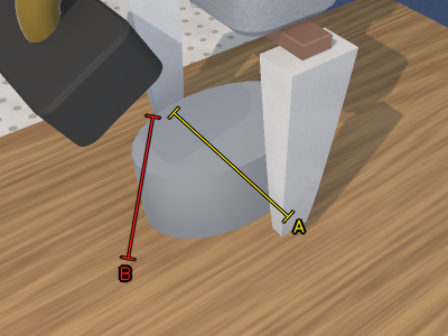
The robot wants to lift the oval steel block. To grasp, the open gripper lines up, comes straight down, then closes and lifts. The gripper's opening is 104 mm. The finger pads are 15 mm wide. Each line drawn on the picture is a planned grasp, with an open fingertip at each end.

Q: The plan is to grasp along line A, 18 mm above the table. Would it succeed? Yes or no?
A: Yes
